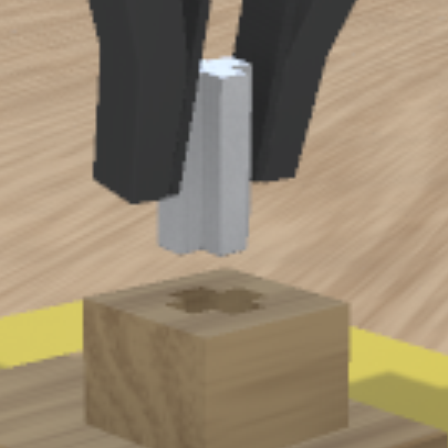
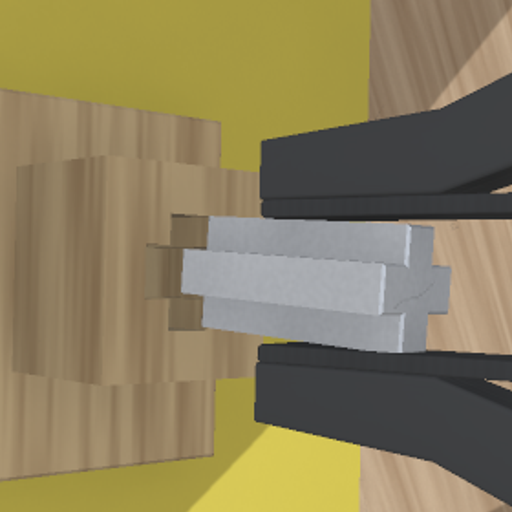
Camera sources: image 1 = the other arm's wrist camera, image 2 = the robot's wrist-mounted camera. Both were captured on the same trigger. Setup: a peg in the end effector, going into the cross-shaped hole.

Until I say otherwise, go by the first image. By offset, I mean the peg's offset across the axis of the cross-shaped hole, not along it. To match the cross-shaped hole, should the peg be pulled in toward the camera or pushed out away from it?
Pulled in
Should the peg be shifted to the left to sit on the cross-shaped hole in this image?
No
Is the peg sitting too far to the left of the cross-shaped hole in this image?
Yes
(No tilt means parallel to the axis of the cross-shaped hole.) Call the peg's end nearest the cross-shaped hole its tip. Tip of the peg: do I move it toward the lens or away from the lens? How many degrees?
Toward the lens, 6°
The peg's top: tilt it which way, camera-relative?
Away from the camera.
